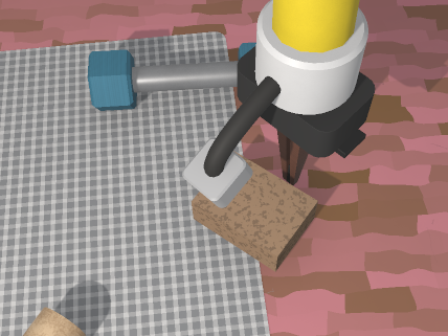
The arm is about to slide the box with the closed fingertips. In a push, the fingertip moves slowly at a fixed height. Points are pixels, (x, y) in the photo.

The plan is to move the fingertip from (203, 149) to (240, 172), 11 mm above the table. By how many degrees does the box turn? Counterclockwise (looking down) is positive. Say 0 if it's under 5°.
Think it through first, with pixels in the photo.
In the photo, it goes mostly right.
The center of mass is at (254, 210).
The push's line passes above the center of mass.
Pushing right, above the center of mass, turns it clockwise.
Answer: -11
